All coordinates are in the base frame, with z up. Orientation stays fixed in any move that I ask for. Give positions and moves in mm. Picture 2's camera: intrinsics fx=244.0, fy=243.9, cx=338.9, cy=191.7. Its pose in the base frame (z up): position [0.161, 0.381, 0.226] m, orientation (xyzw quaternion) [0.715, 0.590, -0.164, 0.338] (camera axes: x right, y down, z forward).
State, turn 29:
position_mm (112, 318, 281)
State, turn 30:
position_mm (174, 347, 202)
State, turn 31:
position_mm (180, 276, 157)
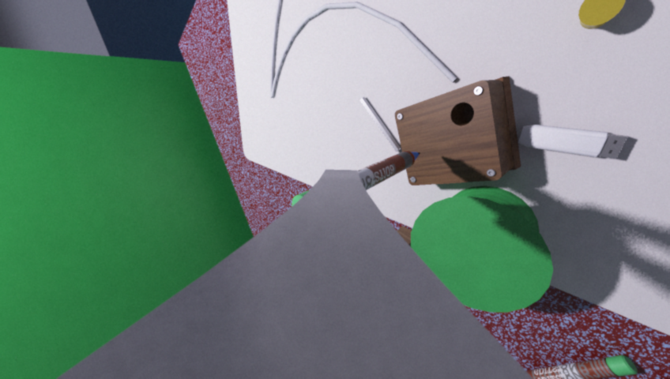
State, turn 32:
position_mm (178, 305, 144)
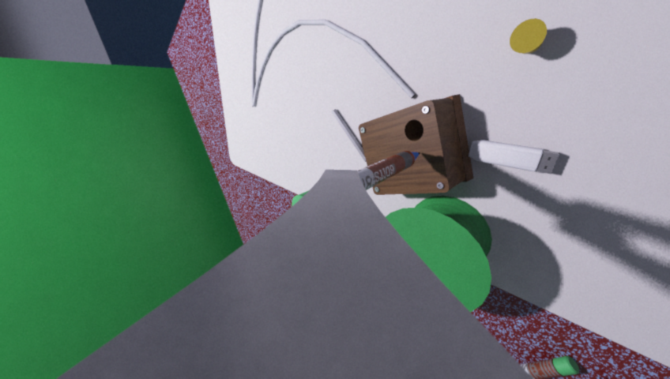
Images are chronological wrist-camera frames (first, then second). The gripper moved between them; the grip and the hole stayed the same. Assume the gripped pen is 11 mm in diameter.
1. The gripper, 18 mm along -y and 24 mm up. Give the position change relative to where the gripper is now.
(0, -18, 24)
